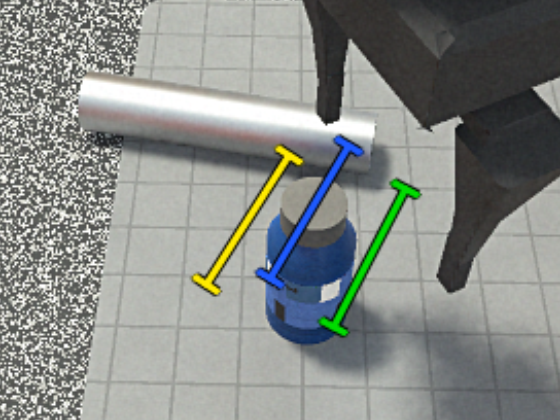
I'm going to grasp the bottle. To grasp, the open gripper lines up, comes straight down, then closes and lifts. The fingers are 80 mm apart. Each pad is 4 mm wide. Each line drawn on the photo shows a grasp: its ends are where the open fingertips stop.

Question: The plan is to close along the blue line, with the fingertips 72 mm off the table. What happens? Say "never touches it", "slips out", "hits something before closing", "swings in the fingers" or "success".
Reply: success
